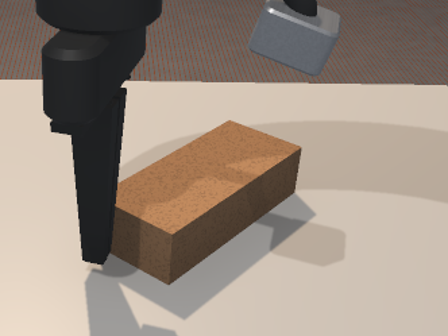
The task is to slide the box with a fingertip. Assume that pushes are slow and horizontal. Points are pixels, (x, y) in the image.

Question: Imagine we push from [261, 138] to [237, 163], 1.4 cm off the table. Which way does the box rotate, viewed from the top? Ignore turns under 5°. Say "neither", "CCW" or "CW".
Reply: neither
